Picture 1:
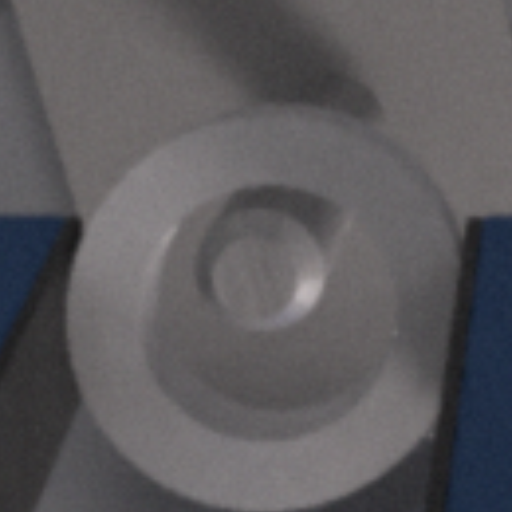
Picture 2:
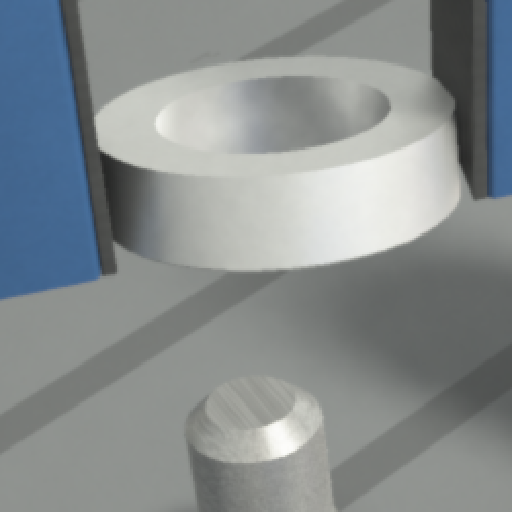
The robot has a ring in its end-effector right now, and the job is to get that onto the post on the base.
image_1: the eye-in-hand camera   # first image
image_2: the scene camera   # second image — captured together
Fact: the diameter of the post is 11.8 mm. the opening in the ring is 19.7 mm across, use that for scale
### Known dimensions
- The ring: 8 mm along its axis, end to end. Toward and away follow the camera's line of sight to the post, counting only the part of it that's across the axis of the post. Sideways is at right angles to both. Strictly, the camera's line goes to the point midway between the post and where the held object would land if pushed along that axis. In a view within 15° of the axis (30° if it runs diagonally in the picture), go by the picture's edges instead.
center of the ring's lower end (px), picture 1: [281, 289]
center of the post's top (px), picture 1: [255, 278]
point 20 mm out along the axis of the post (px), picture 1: [202, 379]
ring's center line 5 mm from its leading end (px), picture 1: [273, 304]
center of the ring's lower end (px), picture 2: [281, 204]
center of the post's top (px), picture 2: [250, 402]
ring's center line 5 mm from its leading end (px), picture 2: [276, 149]
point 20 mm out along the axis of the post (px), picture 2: [222, 204]
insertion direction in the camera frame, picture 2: [0.07, 0.83, 0.55]
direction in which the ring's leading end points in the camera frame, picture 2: [0.06, 0.92, 0.38]
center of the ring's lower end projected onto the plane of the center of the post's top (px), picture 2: [300, 353]
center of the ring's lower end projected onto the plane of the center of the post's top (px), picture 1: [314, 220]

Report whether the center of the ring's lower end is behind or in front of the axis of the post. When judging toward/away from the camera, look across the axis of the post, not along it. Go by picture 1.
in front

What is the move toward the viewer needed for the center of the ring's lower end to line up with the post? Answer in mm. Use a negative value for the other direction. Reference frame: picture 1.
-7.5

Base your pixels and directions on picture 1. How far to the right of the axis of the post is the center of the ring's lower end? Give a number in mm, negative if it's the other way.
2.5

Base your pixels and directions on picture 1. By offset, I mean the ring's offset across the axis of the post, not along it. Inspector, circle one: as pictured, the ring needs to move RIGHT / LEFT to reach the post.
Left

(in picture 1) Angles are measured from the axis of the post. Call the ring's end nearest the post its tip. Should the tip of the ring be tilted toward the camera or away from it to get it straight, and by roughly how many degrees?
Toward the camera, 11°

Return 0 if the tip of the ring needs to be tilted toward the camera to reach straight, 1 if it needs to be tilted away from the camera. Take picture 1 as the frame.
0

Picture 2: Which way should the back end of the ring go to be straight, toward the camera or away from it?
Toward the camera, by 11°.

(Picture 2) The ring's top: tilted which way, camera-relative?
Away from the camera.

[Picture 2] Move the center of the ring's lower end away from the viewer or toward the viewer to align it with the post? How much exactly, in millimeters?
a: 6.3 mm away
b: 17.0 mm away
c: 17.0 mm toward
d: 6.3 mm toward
d

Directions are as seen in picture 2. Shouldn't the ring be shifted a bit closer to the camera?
Yes
